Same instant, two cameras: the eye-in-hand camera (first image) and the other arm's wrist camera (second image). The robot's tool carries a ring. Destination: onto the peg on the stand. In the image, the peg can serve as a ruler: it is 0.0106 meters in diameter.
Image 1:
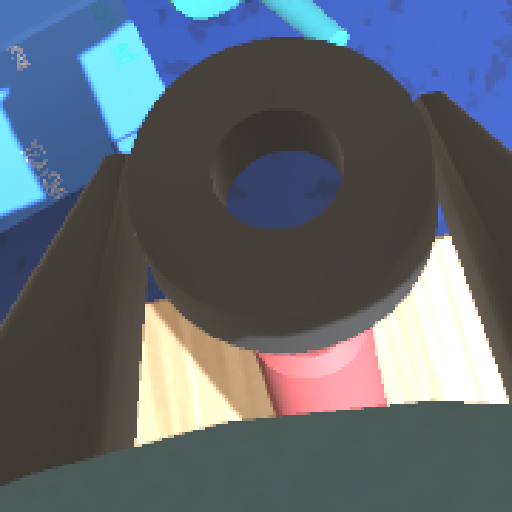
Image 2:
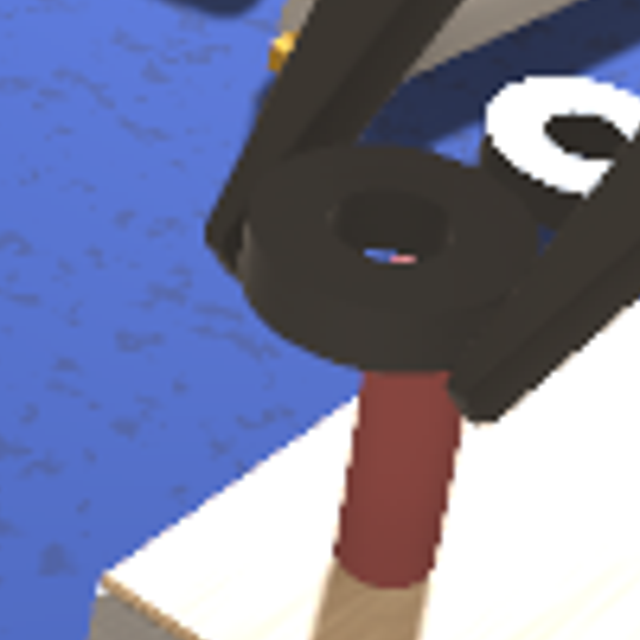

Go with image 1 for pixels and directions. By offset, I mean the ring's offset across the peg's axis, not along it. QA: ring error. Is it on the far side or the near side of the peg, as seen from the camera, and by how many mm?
Far side, 8.4 mm
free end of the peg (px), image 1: (305, 310)
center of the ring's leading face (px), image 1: (288, 207)
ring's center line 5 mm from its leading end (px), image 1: (281, 179)
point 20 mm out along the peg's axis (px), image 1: (275, 195)
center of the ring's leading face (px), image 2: (382, 287)
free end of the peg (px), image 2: (436, 273)
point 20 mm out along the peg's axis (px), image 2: (469, 94)
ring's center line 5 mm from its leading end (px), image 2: (389, 243)
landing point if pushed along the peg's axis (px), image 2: (378, 308)
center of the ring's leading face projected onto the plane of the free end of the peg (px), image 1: (291, 221)
